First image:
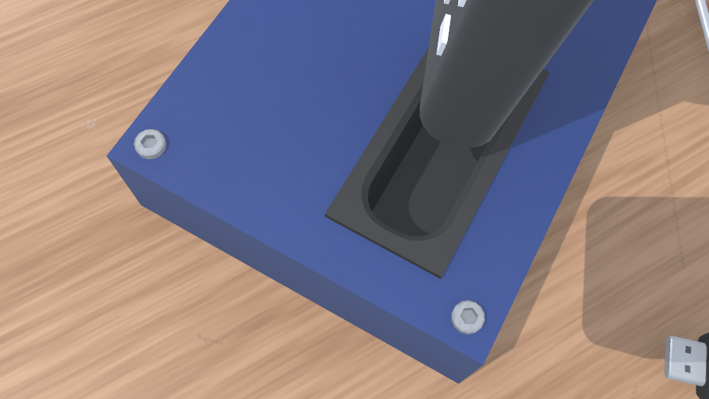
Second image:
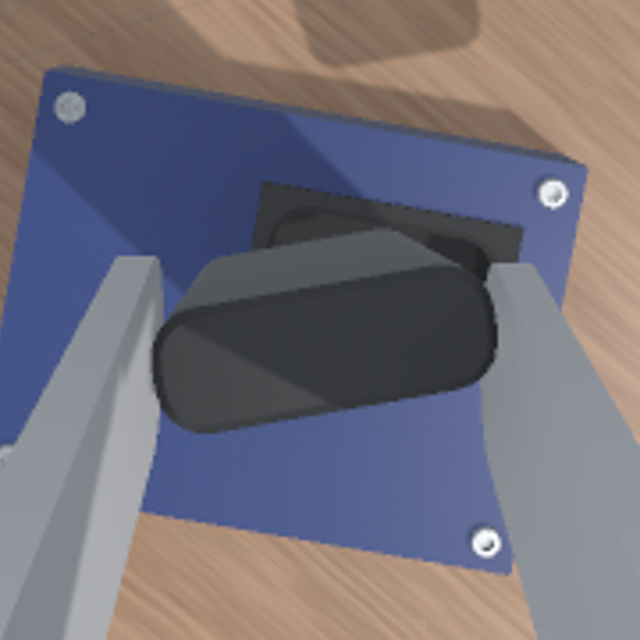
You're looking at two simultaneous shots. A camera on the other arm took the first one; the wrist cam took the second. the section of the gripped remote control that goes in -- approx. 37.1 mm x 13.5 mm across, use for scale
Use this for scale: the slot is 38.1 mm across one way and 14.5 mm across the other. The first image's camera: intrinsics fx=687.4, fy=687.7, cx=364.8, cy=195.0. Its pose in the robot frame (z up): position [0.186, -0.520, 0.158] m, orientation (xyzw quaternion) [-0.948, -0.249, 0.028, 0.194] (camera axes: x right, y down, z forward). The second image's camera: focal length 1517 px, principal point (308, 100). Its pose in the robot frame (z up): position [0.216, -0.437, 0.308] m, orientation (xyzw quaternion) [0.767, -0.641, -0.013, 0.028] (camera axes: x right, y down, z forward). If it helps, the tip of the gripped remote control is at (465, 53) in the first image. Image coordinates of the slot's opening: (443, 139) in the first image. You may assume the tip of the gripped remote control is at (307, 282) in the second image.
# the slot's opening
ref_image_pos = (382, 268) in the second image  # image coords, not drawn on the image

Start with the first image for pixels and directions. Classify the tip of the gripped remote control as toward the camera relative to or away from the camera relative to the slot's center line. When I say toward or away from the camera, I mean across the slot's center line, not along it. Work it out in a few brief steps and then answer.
Tip at (465, 53), slot at (443, 139)
Gap along the axis ≈ 8.1 mm
Pushed straight in, it lands at (457, 78)
Its miss has a component of 62.0 px away from the camera
Scale that way ≈ 4.75 px/mm
Offset = 62.0 / 4.75 = 13.1 mm
Final answer: Away

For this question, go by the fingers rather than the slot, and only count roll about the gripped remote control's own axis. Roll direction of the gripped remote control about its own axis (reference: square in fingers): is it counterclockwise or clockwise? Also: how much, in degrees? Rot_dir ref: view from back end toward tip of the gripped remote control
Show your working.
Across its tip, its midline runs from (434, 46) to (496, 60)
Square in the fingers, that would run from (435, 41) to (495, 65)
So it's rolled about 11° counterclockwise
Final answer: Counterclockwise, 11°

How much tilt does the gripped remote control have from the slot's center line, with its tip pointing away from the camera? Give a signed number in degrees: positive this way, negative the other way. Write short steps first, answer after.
If it were straight, the gripped remote control would be seen about 36° from end-on
It's seen about 36° from end-on
Its back end leans 36 - 36 = 0°
Final answer: 0

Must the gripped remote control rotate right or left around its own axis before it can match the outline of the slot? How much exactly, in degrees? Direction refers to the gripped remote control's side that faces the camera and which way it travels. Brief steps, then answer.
Across its tip, its midline runs from (434, 46) to (496, 60)
Matched to the slot, that would run from (437, 38) to (493, 69)
So it's rolled about 20° right
Final answer: Left, 20°

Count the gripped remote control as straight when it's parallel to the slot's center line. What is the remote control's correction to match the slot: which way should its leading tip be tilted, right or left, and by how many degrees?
Right, 6 degrees

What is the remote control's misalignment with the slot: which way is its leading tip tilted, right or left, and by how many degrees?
Left, 6 degrees
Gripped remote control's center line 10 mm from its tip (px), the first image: (482, 20)
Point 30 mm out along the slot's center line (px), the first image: (475, 40)
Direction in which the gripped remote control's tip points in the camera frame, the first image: [-0.14, 0.34, 0.93]
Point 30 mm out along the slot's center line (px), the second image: (394, 301)
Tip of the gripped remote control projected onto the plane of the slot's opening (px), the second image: (306, 273)

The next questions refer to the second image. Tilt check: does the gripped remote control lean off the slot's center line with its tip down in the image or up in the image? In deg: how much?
Down, 6°

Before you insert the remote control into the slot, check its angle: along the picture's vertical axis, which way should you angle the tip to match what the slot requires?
Up
